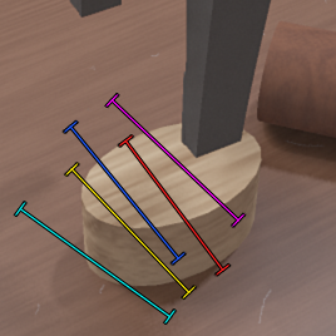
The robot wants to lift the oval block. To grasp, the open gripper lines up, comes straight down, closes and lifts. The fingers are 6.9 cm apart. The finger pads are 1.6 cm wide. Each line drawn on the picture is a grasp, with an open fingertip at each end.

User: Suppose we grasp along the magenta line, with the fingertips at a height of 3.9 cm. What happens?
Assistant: The fingers miss it, and close on air.
